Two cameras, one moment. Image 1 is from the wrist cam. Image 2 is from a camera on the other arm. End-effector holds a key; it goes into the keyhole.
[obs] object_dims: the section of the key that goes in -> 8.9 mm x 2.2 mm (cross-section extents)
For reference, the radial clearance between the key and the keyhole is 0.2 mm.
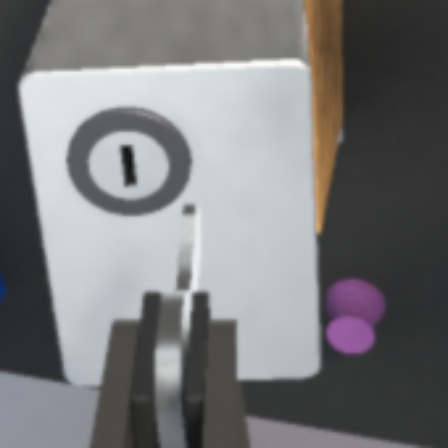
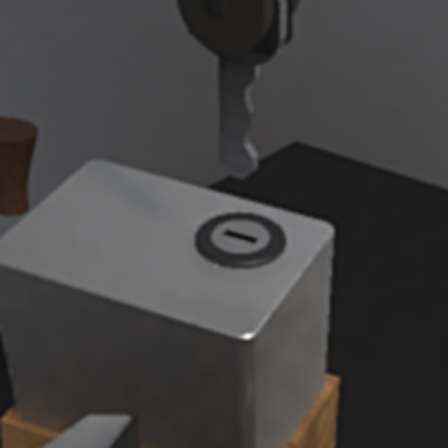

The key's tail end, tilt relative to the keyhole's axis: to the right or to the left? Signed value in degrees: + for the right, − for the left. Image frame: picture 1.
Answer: -1
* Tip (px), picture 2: (239,175)
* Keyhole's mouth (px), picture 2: (240,236)
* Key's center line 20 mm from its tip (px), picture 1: (185,292)
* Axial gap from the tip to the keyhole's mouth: 26.9 mm
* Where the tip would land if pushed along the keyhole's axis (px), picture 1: (199,130)

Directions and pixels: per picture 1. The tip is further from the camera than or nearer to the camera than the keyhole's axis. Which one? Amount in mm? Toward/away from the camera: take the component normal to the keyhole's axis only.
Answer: Nearer, 9.4 mm
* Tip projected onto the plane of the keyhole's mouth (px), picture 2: (241,272)
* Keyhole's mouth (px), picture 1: (128,165)
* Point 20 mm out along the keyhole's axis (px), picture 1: (117,227)
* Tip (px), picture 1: (193,214)
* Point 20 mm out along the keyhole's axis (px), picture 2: (239,167)
